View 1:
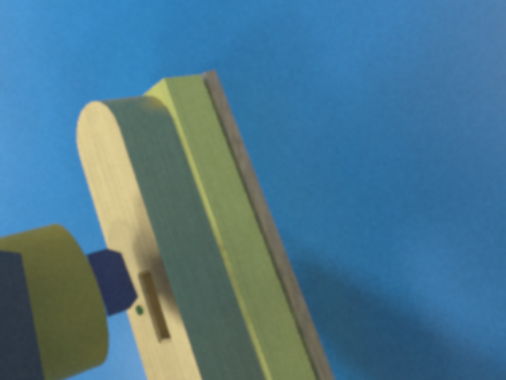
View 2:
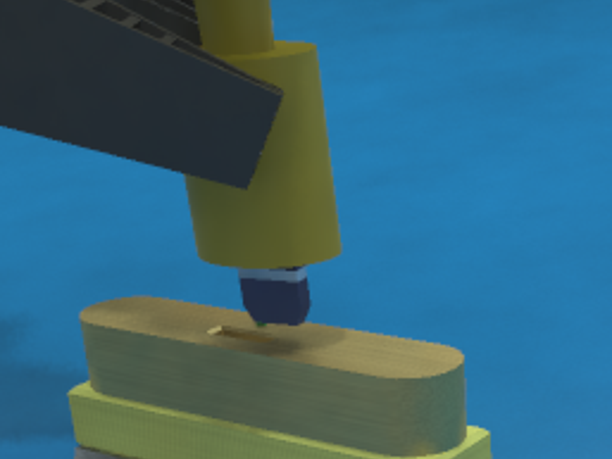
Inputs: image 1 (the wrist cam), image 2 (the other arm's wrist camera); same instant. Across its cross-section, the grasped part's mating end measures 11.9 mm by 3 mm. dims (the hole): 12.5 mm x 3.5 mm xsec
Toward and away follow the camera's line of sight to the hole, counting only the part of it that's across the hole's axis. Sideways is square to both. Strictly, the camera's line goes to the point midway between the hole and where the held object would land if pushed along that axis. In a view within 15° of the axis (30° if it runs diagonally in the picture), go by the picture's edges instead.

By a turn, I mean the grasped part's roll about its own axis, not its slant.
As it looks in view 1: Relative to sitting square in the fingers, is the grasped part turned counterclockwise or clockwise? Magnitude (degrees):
clockwise, 27.6 degrees

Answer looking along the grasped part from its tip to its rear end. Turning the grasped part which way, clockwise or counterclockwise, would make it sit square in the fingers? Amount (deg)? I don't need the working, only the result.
clockwise, 27.6 degrees

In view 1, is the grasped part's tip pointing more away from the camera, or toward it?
away

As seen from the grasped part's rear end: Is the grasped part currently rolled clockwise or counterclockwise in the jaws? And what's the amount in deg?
clockwise, 27.6 degrees
